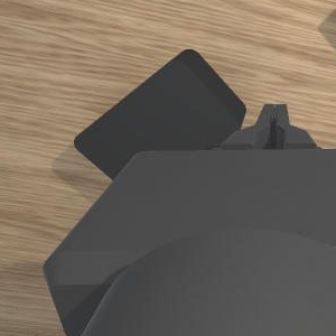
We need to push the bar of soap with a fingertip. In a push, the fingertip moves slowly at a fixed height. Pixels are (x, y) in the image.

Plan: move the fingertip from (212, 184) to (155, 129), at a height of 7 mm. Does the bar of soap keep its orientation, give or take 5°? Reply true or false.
false
